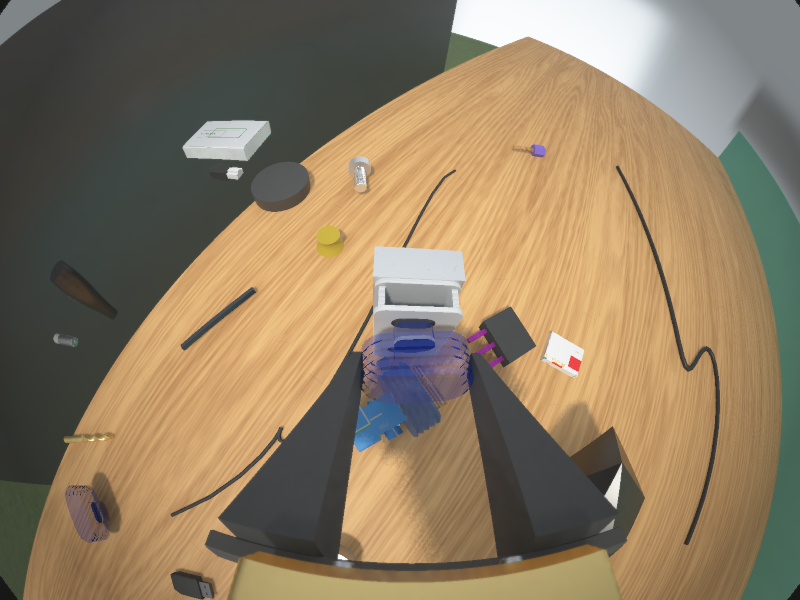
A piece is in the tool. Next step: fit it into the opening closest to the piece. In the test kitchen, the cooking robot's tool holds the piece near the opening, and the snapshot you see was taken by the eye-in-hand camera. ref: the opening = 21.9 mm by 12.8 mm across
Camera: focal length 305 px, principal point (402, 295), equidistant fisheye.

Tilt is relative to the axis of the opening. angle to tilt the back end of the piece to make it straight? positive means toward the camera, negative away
-17°
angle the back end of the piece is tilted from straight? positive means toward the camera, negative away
+17°
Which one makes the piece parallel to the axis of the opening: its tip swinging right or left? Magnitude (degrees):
Right, 3°
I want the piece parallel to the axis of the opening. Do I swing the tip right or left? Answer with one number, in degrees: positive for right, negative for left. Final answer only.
3
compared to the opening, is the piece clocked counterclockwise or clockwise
counterclockwise
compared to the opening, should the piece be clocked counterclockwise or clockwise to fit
clockwise
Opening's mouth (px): (413, 323)
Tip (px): (413, 327)
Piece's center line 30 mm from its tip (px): (417, 381)
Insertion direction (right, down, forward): [0.00, -0.89, 0.45]
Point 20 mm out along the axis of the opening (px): (413, 363)
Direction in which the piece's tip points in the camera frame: [-0.04, -0.71, 0.70]
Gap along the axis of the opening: 1.8 mm
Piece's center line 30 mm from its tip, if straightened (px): (413, 388)
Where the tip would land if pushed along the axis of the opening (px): (413, 323)
